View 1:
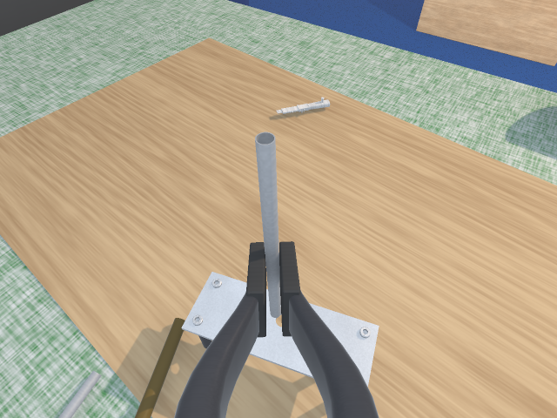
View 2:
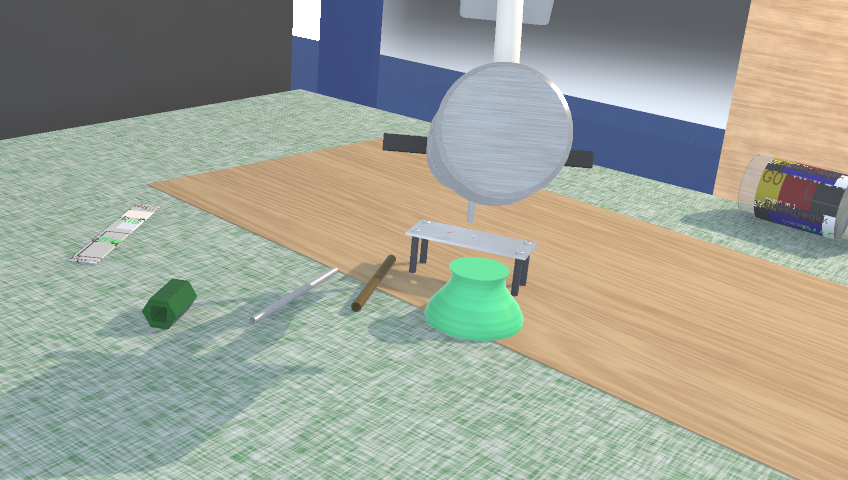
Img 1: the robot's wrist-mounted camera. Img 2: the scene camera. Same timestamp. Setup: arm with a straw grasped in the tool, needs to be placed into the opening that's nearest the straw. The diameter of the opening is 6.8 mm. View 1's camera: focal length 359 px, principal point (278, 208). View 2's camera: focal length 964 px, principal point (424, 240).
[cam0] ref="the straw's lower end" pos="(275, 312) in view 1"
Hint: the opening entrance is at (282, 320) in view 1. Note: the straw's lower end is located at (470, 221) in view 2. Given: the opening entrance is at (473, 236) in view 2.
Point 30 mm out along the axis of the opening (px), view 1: (283, 289)
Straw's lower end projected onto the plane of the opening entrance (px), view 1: (275, 322)

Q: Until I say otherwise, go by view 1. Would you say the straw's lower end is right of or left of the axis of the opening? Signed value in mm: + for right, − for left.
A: -3

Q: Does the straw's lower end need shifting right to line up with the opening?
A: Yes
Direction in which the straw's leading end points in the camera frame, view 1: [0.02, 0.64, 0.76]

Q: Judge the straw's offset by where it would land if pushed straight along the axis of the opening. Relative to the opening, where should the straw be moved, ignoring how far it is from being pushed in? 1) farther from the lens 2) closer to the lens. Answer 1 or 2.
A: 1

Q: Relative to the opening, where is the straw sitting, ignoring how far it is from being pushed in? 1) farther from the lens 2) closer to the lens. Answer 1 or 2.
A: 2
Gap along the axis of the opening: 11 mm

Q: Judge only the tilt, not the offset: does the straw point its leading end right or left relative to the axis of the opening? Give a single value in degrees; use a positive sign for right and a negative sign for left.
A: +0.6
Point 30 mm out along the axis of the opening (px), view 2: (477, 194)
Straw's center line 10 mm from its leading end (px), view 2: (471, 207)
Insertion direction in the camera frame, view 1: [0.01, 0.65, 0.76]
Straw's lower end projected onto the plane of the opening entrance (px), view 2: (468, 236)
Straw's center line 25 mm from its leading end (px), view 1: (273, 285)
